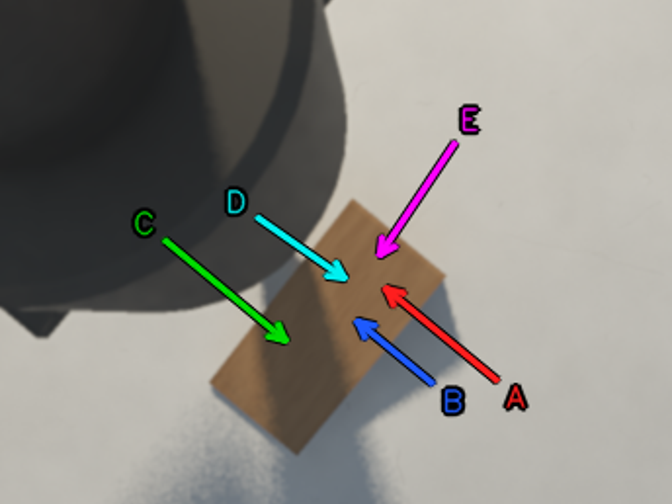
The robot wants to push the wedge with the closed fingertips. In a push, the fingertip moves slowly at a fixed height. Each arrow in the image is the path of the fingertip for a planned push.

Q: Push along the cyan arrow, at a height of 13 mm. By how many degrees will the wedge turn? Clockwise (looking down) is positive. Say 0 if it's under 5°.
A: 12

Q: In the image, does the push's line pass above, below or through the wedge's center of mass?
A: Above it

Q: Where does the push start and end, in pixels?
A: From [258, 217] to [344, 278]
